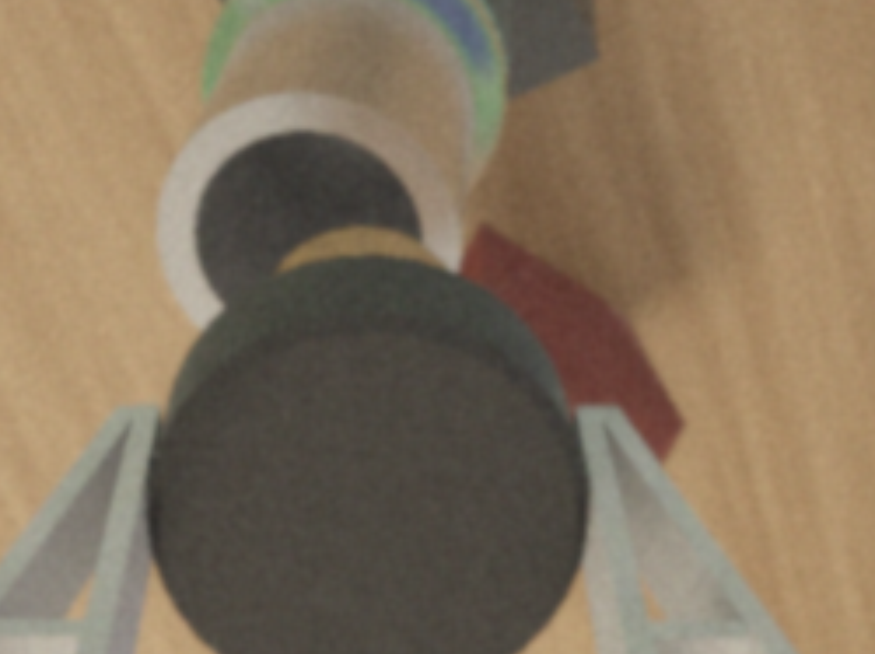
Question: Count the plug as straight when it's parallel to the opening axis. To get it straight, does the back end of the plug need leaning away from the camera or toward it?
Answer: Away from the camera
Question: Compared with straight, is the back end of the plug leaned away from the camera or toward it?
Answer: Toward the camera
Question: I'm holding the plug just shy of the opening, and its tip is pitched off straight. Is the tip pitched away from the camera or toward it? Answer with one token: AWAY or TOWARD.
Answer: AWAY
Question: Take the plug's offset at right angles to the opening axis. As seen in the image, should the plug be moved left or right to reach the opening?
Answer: Left
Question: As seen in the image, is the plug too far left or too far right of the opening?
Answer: Too far right
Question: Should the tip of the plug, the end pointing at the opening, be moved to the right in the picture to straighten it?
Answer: Yes
